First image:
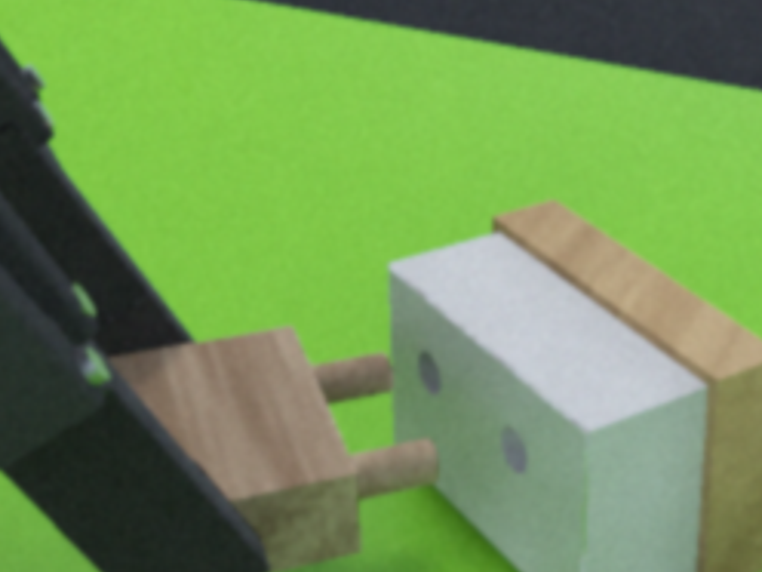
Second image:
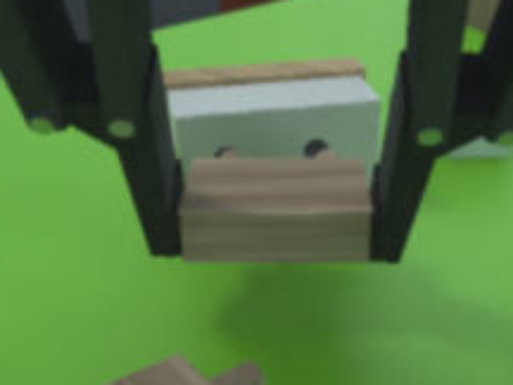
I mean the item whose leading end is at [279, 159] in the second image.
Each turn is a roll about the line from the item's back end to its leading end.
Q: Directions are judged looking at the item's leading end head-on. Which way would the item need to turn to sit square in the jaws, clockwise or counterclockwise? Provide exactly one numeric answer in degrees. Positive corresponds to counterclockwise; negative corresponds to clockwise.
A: 2.0
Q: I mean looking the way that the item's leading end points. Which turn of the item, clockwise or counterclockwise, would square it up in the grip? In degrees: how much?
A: Clockwise, 2.0°
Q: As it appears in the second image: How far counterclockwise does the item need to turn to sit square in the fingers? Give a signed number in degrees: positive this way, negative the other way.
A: -2.0
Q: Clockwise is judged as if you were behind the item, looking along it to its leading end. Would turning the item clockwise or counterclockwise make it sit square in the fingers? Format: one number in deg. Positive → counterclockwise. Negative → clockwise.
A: -2.0
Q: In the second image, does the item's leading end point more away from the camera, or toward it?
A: Away
